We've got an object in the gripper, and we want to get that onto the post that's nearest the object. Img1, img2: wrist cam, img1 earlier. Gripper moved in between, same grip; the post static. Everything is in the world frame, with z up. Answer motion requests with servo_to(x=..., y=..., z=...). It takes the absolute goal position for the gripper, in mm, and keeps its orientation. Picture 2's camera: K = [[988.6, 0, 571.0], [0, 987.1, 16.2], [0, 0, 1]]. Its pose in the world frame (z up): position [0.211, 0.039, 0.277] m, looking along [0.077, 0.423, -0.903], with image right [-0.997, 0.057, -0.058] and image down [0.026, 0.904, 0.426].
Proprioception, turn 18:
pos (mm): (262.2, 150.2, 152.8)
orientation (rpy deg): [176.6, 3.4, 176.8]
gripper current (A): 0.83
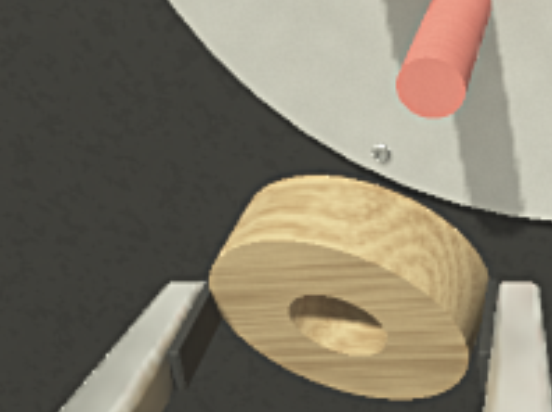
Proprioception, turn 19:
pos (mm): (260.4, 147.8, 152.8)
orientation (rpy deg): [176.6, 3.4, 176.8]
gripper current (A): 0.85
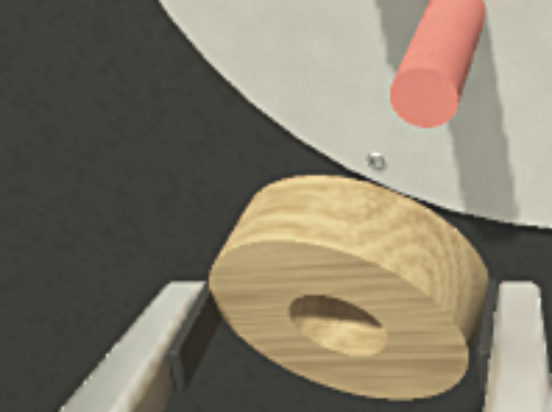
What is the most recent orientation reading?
[176.6, 3.4, 176.8]
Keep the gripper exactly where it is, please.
servo_to(x=260.4, y=147.8, z=152.8)
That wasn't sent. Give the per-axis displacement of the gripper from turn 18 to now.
(-1.8, -2.4, 0.0)
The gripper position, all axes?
(260.4, 147.8, 152.8)
